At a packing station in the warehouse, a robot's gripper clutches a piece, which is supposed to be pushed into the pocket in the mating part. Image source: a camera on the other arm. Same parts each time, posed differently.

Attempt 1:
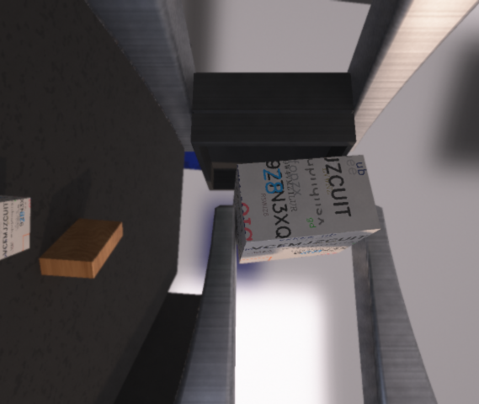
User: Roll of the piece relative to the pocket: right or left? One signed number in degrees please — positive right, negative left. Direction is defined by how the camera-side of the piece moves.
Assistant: +5

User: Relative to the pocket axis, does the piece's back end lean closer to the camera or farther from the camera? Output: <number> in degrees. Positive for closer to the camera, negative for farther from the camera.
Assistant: +2

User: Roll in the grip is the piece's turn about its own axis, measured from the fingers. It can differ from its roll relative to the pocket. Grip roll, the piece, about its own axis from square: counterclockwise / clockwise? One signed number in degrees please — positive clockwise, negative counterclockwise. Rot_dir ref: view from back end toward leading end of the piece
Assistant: +5

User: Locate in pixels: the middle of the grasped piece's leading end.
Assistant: (289, 182)

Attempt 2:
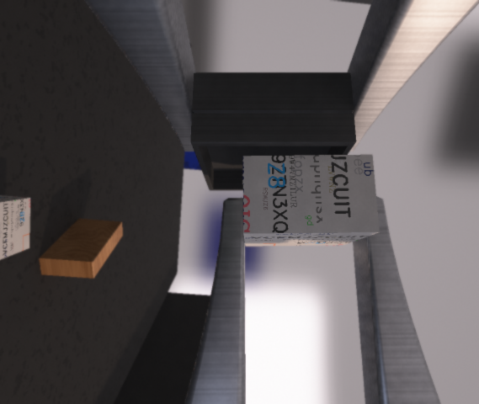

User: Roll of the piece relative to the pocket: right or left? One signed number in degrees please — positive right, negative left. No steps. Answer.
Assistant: 0

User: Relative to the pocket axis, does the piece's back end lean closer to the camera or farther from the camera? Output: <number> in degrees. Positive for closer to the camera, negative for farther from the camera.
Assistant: -3

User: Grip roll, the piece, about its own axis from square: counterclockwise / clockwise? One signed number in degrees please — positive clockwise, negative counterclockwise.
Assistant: 0

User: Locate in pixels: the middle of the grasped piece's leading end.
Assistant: (298, 173)

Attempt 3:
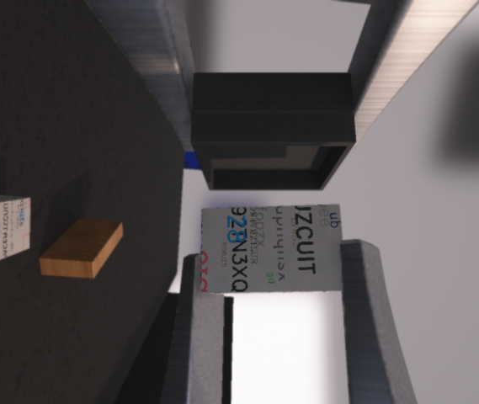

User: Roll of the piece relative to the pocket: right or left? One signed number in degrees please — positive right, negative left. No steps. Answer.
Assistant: -4

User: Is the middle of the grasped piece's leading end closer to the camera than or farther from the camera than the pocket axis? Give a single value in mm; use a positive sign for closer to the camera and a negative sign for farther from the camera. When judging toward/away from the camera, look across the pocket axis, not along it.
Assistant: +2.8

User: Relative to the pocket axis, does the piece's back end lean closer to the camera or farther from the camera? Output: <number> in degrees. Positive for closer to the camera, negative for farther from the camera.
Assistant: 0

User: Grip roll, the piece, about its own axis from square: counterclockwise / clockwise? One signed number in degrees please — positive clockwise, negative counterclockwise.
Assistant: +31

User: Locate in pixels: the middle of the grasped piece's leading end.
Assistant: (270, 220)

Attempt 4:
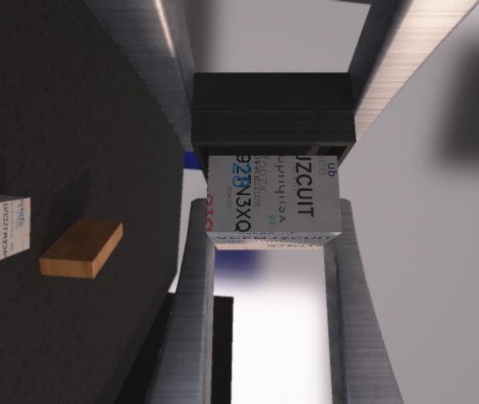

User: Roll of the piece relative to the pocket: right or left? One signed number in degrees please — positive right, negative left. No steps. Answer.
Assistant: 0

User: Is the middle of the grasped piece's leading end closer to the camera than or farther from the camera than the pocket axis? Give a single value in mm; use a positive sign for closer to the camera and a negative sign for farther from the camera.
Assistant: 0.0

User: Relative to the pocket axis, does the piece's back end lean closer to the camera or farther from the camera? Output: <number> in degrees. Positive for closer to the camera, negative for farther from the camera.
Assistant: 0

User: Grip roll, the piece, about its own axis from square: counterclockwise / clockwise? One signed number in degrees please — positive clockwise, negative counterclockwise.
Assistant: 0

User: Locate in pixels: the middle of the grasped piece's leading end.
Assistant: (269, 176)

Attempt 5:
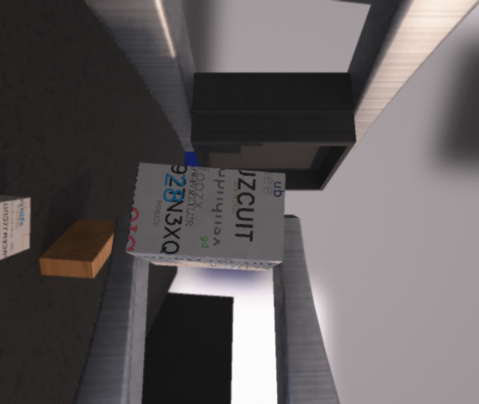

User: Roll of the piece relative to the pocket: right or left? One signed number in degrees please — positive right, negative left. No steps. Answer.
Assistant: +4

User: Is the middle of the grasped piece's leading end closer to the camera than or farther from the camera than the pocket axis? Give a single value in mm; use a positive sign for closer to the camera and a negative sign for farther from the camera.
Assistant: +10.8

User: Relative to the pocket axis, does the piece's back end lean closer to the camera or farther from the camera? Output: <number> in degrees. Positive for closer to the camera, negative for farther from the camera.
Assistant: 0

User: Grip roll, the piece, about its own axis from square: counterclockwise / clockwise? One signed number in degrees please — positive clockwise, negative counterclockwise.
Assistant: 0

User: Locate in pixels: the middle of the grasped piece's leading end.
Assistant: (214, 188)

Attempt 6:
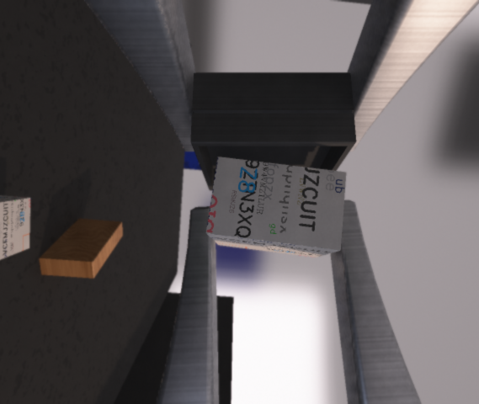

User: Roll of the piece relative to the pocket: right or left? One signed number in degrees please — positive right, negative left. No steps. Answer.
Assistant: 0

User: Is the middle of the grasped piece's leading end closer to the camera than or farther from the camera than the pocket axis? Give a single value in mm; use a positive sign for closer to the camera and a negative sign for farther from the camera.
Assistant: -0.2

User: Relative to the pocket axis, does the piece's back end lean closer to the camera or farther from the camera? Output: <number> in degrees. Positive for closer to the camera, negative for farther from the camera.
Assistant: -3

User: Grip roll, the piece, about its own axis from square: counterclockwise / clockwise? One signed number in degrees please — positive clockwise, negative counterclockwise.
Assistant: 0

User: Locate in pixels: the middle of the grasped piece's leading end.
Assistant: (277, 181)

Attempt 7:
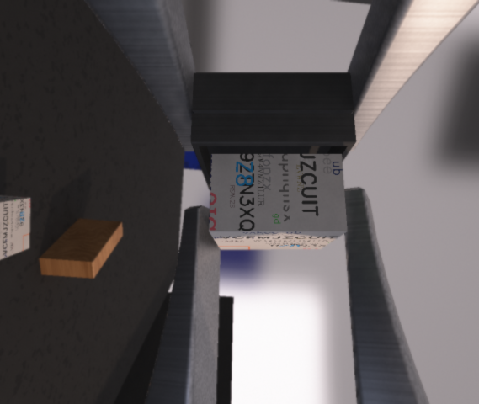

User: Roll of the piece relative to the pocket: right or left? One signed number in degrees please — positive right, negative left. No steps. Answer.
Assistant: 0

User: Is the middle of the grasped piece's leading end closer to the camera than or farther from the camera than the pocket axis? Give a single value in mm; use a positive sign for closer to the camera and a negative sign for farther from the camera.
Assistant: +1.4

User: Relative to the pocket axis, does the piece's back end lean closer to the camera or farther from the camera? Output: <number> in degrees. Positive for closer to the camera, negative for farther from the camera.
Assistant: 0

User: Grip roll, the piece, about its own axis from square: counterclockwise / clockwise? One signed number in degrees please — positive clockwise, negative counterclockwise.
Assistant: +24

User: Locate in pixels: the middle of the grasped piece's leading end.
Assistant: (272, 175)

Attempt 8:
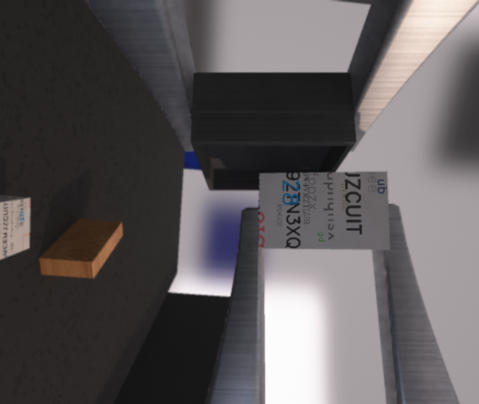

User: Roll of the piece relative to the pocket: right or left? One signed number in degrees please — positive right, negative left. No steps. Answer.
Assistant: -6

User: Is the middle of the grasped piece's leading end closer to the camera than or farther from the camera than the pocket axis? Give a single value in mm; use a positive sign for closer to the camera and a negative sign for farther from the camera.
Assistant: -5.1

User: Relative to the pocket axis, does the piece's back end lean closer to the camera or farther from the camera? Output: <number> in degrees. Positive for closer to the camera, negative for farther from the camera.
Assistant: -8

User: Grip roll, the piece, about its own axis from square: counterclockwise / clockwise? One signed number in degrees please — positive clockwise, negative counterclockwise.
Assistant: 0

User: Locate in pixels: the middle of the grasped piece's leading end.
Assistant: (316, 183)
